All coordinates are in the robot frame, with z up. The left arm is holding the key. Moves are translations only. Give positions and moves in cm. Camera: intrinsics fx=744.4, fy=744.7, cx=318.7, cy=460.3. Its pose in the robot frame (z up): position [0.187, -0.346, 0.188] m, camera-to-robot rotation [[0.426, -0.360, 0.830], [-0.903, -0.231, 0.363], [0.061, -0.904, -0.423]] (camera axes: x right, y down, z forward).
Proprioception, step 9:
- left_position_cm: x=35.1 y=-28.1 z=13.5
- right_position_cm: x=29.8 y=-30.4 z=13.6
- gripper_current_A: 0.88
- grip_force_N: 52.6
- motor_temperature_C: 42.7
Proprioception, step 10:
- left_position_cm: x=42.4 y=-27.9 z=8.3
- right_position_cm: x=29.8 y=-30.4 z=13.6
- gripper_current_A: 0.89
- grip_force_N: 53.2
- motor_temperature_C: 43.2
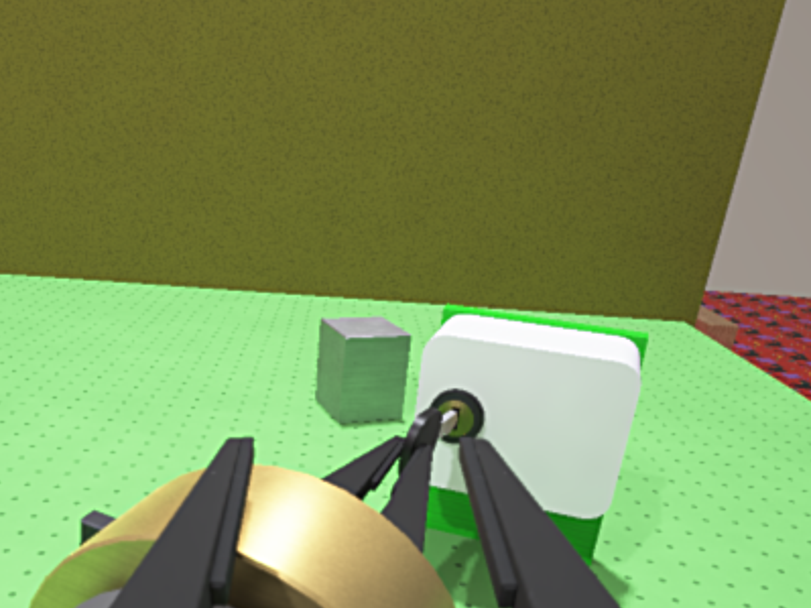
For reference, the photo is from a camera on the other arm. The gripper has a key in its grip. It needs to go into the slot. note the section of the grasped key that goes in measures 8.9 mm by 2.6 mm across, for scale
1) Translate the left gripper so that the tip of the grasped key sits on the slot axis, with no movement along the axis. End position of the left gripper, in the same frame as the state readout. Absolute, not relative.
x=42.4 y=-27.9 z=8.3
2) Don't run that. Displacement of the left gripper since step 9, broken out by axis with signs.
x=7.3 y=0.2 z=-5.2
